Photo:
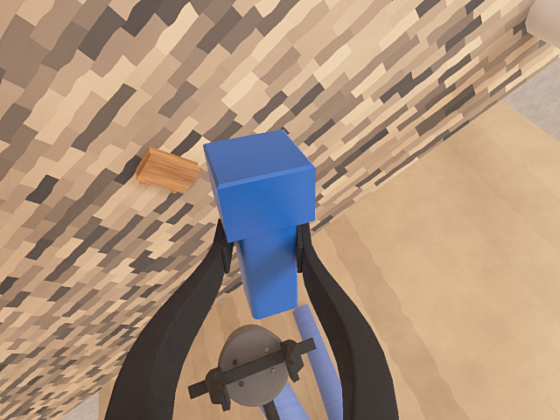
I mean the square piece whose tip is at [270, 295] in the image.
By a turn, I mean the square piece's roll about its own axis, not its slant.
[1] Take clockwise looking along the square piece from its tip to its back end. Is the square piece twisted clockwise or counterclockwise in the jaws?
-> Clockwise
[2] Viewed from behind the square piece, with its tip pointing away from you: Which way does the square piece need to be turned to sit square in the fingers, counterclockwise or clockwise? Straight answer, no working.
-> Clockwise
